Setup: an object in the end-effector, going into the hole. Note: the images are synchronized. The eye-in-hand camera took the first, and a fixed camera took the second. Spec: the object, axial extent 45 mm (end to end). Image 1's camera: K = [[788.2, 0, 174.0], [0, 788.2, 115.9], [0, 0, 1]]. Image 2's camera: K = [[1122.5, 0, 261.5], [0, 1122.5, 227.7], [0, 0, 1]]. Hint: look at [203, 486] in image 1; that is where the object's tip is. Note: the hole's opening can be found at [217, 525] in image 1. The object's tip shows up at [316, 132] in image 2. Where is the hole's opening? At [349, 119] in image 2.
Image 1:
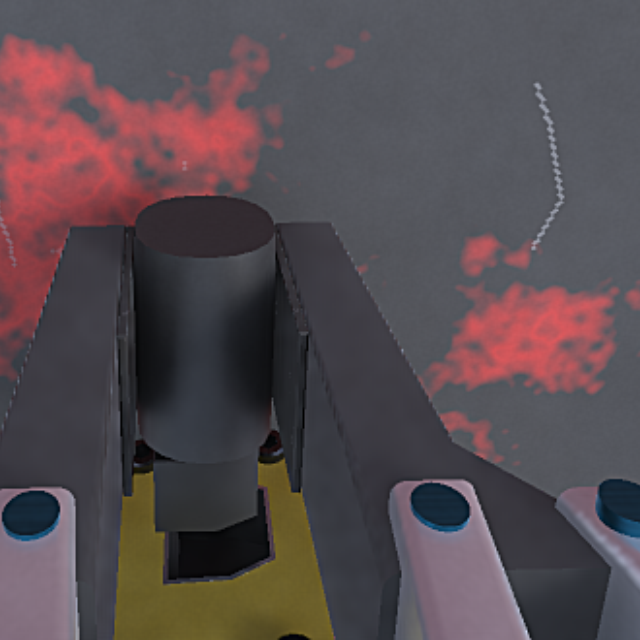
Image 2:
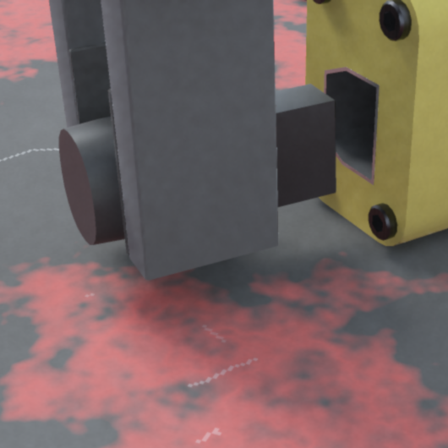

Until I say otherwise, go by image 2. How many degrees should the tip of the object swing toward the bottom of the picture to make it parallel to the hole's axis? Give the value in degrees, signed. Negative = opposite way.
-1
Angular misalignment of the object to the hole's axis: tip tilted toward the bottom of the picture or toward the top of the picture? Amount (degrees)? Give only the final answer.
1° down
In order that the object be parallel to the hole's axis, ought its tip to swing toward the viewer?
No
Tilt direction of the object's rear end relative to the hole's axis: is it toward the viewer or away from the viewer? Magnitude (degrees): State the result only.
6° away
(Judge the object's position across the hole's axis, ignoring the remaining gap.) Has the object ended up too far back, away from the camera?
No
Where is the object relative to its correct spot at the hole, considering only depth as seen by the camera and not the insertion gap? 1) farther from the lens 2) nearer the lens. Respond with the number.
2
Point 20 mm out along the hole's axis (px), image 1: [204, 423]
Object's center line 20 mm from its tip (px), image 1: [203, 376]
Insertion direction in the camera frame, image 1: [0.12, 0.93, 0.34]
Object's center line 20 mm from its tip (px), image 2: [213, 155]
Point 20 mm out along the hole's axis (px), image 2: [255, 143]
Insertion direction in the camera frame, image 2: [0.86, -0.25, 0.45]
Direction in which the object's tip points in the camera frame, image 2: [0.91, -0.23, 0.35]
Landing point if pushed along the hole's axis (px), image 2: [353, 122]
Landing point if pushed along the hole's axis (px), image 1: [209, 525]
